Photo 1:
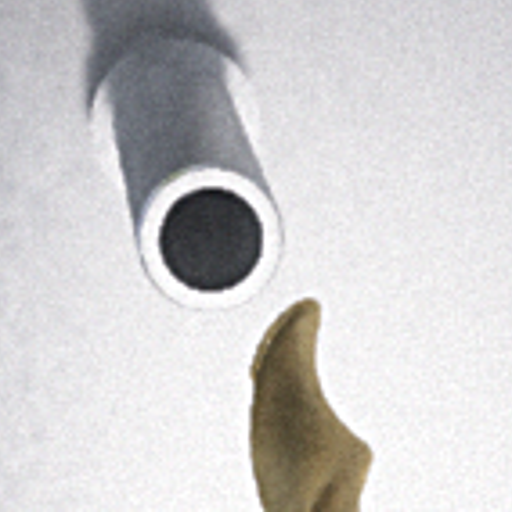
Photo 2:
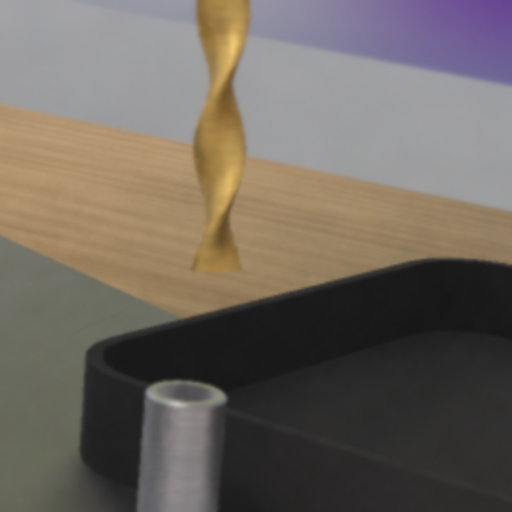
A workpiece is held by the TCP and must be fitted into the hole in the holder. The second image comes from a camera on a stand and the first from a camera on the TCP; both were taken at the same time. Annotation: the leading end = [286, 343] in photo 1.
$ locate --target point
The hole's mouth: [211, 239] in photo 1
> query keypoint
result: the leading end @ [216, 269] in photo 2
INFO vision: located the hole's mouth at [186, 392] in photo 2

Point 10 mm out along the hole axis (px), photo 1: [230, 300]
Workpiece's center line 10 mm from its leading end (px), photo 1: [304, 425]
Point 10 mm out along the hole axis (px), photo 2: [192, 325]
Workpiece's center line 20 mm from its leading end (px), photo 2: [220, 127]
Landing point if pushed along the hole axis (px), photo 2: [205, 395]
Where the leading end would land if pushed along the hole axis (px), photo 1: [243, 224]
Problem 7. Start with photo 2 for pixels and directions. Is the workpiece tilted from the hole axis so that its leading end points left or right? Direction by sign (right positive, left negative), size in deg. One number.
3.1
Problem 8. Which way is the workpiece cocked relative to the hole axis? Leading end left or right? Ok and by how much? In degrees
3.1° right
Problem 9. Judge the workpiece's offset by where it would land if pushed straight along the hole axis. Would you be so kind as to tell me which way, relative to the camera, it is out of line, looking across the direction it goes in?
Toward the camera
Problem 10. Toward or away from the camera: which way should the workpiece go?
Away from the camera
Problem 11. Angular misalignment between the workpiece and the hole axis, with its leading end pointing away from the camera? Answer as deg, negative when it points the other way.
-2.4
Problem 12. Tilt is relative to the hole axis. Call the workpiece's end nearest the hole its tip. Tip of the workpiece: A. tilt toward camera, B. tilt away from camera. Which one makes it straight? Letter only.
B
